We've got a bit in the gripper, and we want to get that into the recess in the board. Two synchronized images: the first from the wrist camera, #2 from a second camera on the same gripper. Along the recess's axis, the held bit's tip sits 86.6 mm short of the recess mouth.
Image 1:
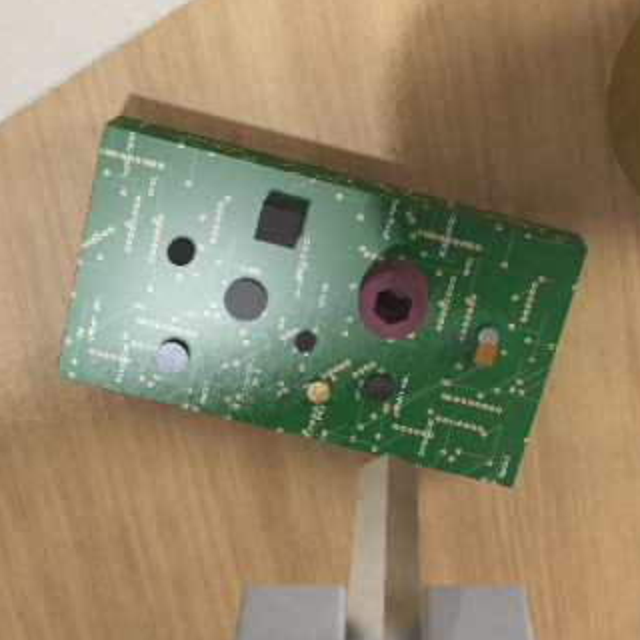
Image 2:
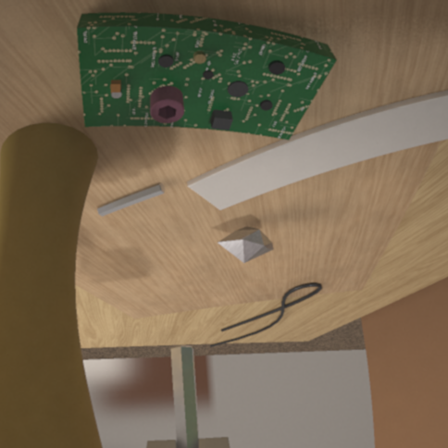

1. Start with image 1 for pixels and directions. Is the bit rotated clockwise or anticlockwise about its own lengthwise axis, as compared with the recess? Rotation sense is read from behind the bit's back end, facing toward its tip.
Anticlockwise
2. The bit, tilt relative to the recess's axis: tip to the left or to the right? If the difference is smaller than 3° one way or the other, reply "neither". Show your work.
Tip at (388, 481)
20 mm back along its center line: (385, 577)
If it were straight, that would be at (385, 577)
The difference has a component of 0.0 px to the right
At about 11.28 px/mm, that's 0.0 / 11.28 = 0.0 mm
Its back end leans asin(0.0 / 20) = 0° that way
So: neither
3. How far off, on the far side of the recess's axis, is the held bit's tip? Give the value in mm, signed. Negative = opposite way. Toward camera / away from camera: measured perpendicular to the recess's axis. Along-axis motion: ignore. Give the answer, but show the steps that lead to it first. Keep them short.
Image 1: tip at (388, 481), recess at (392, 306)
Image 2: tip at (182, 347), recess at (167, 112)
Let g be the gap along the axis, d the offset away from image 1's camera, and s the offset to the right in image 1
s ≈ 0.0 mm
In image 1 it looks 18.4 mm out along the axis: 0.29 g + 0.96 d = 18.4
In image 2 it looks 62.1 mm out along the axis: 0.66 g - 0.75 d + 0.07 s = 62.1
Solving: g = 86.3 mm, d = -6.9 mm
So: -6.9
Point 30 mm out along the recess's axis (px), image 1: (391, 362)
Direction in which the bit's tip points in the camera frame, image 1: [0.01, -0.28, 0.96]
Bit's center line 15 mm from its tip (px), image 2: (185, 400)
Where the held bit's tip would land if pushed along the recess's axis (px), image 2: (169, 124)
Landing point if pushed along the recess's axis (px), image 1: (393, 269)
